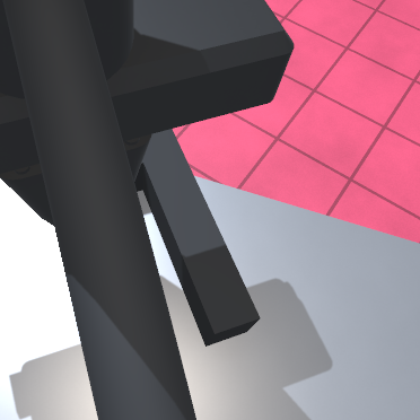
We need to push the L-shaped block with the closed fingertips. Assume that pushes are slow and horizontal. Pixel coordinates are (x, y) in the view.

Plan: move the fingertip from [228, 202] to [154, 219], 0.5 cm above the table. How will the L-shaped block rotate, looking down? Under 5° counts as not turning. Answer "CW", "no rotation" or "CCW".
no rotation
